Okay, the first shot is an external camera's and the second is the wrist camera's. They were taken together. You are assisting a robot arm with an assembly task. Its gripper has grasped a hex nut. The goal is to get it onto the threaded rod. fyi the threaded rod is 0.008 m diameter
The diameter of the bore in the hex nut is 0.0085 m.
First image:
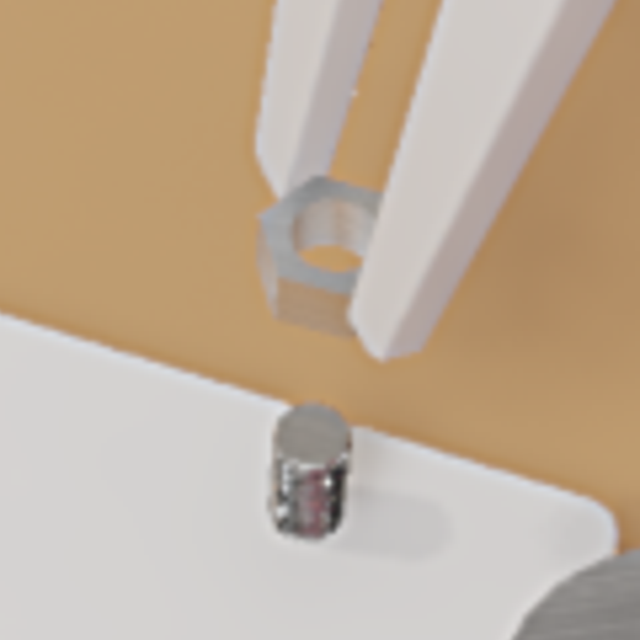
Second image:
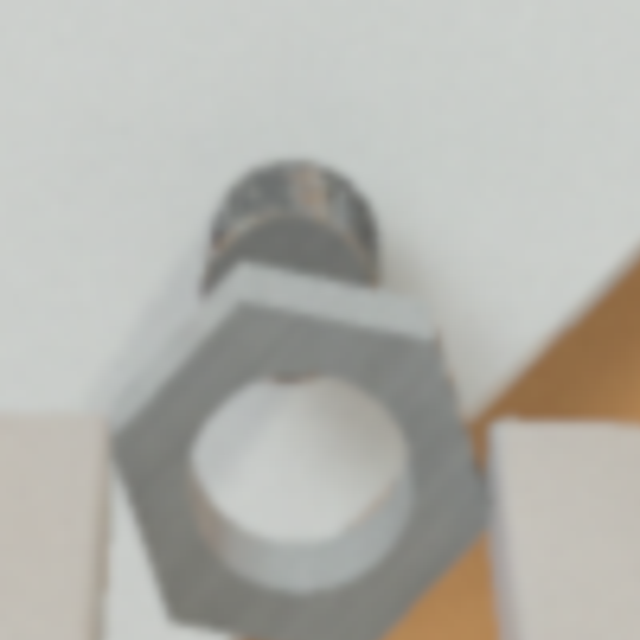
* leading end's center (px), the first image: (329, 280)
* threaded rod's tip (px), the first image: (312, 434)
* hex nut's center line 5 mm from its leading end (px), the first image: (333, 247)
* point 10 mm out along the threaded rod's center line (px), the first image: (318, 377)
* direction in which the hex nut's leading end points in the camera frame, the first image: [-0.04, 0.67, 0.74]
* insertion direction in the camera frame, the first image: [-0.02, 0.64, 0.77]
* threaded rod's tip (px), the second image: (289, 297)
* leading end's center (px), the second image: (298, 437)
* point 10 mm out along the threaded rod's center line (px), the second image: (284, 342)
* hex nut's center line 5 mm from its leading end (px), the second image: (300, 470)
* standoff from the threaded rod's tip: 24.7 mm
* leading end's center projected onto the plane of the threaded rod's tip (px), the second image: (309, 315)
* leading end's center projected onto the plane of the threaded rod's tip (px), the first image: (316, 424)
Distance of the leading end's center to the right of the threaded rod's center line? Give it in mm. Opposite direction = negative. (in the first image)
+0.2
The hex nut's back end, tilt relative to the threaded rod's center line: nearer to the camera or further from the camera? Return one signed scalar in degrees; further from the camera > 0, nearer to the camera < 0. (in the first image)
+3
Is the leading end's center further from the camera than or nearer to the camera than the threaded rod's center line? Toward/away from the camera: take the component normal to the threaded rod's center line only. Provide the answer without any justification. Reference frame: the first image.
further
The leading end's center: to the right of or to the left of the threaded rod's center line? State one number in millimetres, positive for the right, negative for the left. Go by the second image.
+0.9
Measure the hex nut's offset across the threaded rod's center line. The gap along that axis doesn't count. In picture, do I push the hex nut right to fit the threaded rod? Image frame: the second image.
No
